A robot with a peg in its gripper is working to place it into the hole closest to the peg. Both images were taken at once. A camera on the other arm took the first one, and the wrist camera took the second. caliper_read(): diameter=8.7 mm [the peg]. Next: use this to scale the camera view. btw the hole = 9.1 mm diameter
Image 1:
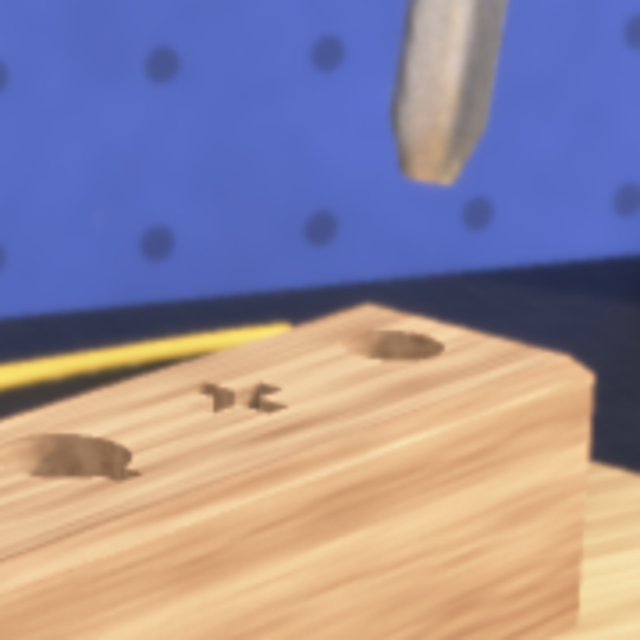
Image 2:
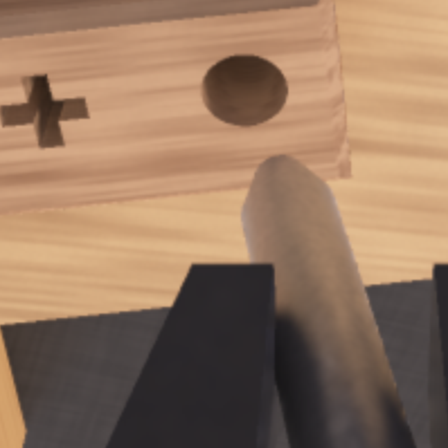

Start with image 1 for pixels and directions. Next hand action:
Tilt the peg's tail end 7 degrees to the left and 7 degrees toward the viewer, pivoting on its tip. Shift the peg 2 mm to the left and 3 mm toward the viewer. Then guide it straight in.
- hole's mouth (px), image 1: [392, 345]
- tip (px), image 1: [427, 178]
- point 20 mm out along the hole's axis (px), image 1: [402, 123]
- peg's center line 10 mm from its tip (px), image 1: [446, 66]
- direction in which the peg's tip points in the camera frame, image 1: [-0.15, 0.98, 0.16]
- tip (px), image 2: [279, 175]
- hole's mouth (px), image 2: [244, 91]
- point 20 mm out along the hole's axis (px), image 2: [239, 214]
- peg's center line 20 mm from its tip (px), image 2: [320, 329]
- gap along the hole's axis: 15 mm
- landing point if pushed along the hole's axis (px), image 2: [278, 89]
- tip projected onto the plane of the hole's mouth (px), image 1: [419, 338]

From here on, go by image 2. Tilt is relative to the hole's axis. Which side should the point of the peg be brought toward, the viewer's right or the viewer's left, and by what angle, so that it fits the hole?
The viewer's right, 9°

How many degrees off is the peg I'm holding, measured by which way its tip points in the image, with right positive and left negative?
-9°

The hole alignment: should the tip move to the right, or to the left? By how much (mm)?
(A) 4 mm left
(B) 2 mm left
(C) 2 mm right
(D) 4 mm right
A
